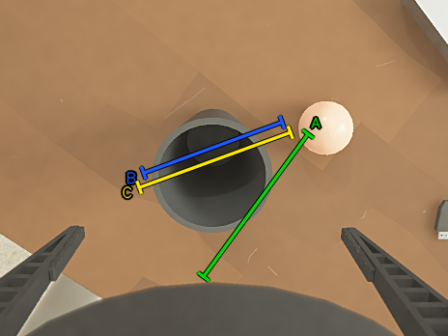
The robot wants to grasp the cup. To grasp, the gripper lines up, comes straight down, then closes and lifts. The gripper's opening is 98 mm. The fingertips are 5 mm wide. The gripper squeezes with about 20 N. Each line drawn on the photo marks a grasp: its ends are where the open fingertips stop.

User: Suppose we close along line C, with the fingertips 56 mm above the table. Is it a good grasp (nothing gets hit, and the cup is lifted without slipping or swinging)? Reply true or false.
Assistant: true
